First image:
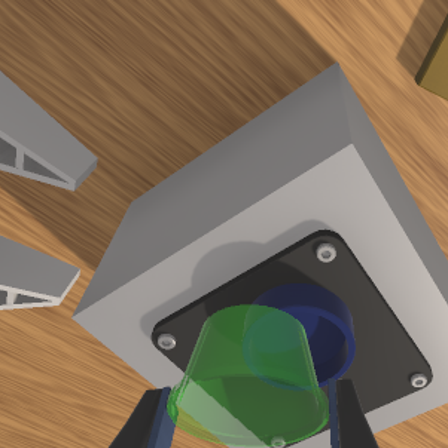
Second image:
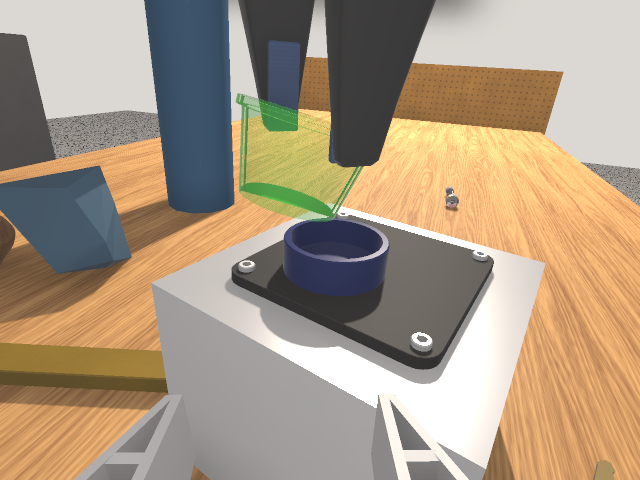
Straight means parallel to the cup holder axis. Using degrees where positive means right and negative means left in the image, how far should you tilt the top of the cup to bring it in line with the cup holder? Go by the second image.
-14°

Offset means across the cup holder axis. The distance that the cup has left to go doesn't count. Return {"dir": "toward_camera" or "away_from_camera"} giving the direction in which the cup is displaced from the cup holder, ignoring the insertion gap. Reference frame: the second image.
{"dir": "toward_camera"}

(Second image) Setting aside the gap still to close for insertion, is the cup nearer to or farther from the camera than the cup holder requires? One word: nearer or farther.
nearer

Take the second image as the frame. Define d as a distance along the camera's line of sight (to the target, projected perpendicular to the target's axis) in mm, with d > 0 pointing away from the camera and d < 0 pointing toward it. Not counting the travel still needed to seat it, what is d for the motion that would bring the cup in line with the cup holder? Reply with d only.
18.3

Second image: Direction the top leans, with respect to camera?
Away from the camera.

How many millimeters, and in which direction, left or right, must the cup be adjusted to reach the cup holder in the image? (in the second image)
15.0 mm, right

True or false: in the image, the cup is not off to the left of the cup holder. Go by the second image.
False
